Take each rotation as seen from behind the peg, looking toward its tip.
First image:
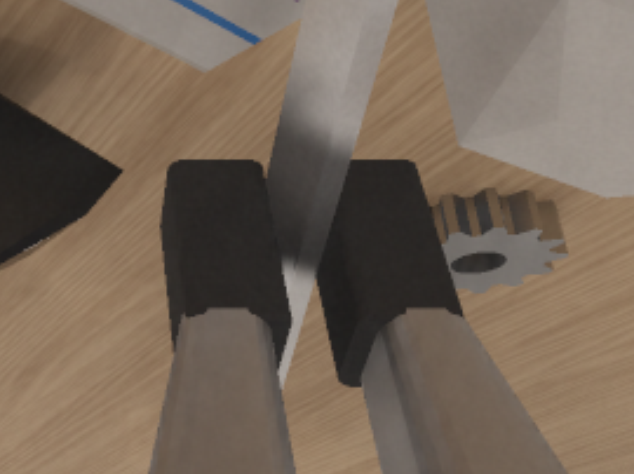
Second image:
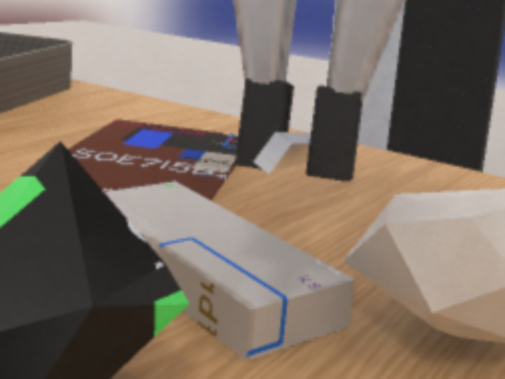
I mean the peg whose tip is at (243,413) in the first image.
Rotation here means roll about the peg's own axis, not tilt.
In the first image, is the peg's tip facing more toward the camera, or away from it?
Away

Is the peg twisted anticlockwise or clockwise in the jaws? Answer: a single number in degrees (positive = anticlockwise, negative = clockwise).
29
